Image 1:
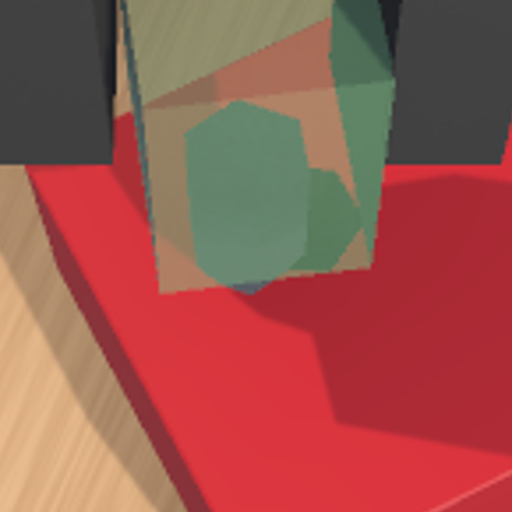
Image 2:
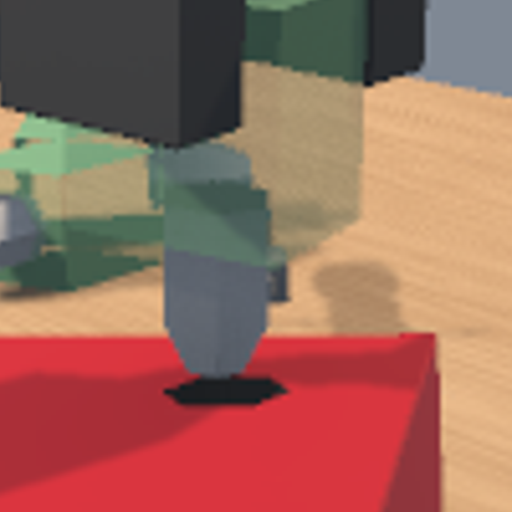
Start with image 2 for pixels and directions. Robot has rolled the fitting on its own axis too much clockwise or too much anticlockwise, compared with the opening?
clockwise
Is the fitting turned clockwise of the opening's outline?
Yes.
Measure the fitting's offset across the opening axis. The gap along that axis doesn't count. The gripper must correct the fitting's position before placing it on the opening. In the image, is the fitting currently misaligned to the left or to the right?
To the left
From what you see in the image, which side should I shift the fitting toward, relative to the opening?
The right
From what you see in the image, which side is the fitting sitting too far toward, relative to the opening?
The left
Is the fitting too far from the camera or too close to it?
Too far from the camera, by 8.5 mm.
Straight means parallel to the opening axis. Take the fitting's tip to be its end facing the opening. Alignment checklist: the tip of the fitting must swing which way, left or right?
right
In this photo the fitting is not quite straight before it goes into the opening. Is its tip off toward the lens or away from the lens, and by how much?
Away from the lens, 5°
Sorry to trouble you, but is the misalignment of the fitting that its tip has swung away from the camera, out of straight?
Yes
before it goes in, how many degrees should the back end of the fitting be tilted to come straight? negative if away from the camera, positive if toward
-5°
